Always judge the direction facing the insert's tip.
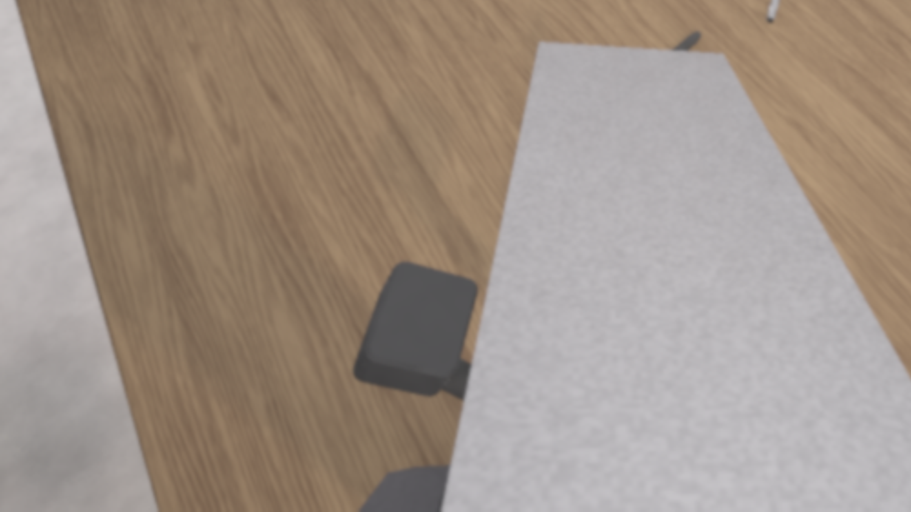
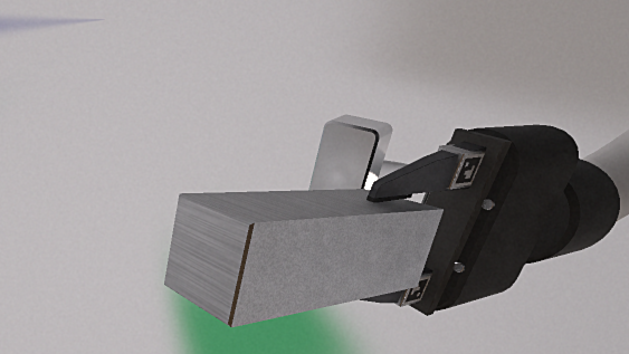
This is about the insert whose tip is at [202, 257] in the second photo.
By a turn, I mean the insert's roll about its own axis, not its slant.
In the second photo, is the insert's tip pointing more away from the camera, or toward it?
toward

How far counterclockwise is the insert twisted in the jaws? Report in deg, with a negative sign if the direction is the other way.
6.0

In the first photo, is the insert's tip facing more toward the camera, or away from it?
away
